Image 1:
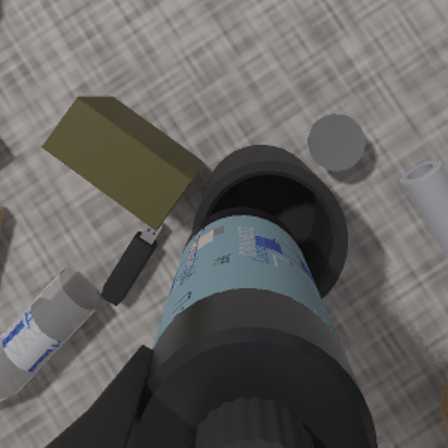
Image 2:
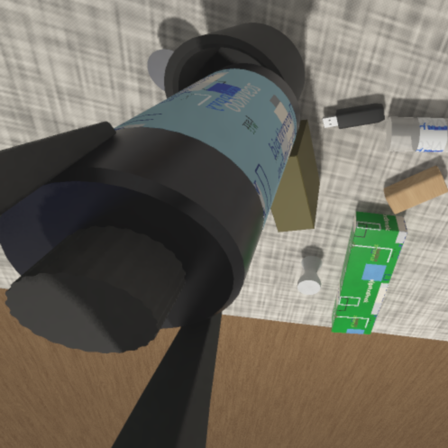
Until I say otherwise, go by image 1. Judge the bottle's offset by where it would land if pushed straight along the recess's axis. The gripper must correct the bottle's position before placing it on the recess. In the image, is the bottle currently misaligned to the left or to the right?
To the left
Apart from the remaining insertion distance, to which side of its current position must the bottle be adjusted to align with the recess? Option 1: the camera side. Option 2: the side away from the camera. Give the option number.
1
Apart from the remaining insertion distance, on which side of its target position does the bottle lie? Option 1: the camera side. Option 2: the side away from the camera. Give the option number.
2
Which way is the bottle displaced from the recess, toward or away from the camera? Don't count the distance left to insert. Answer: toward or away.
away
